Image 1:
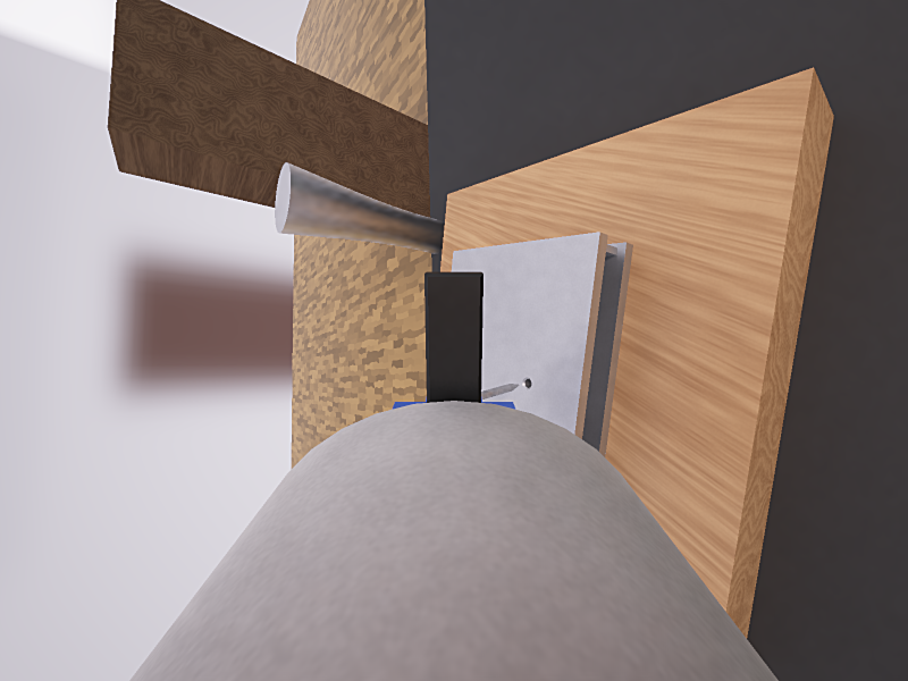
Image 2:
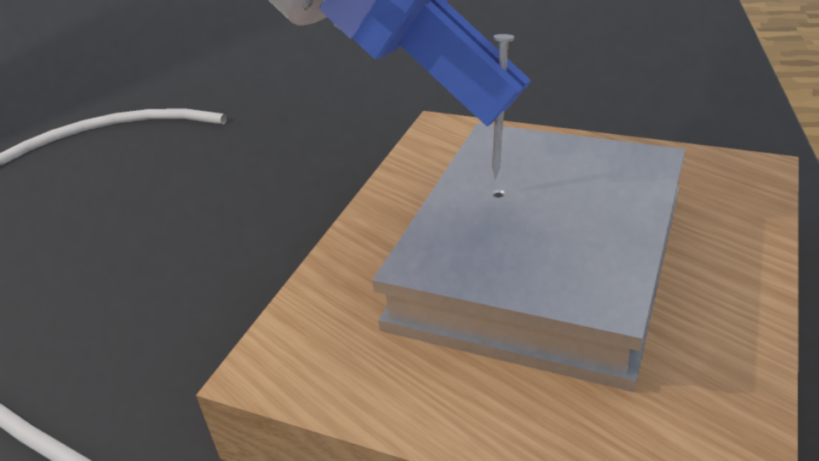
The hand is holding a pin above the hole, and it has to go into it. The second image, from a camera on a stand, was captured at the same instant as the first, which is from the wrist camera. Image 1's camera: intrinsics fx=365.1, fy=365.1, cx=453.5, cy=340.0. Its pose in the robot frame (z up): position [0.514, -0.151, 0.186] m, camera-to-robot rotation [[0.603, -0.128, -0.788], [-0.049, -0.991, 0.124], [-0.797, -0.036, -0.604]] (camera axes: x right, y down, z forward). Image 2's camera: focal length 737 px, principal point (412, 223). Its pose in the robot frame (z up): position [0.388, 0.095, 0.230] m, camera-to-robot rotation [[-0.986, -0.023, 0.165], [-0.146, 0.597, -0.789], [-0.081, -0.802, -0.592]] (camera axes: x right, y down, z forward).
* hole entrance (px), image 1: (527, 383)
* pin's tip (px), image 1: (518, 385)
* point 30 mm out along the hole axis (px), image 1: (475, 386)
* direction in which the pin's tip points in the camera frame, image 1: [0.81, -0.13, 0.57]
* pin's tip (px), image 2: (495, 179)
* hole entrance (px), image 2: (498, 193)
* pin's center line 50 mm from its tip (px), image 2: (502, 54)
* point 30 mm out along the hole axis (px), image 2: (497, 128)
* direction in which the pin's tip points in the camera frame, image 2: [0.00, 0.89, 0.46]
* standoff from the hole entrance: 6.5 mm
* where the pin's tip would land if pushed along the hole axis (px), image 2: (495, 193)
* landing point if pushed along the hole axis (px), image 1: (529, 384)
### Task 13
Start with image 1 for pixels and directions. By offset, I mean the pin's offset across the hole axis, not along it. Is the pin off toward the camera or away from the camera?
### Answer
toward the camera
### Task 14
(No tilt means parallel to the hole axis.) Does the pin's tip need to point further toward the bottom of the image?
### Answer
Yes
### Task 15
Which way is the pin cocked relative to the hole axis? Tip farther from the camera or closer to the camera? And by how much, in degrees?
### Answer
closer, 4 degrees
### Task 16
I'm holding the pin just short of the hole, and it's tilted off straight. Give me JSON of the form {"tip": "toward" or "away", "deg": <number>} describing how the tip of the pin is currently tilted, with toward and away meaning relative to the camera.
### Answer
{"tip": "toward", "deg": 4}
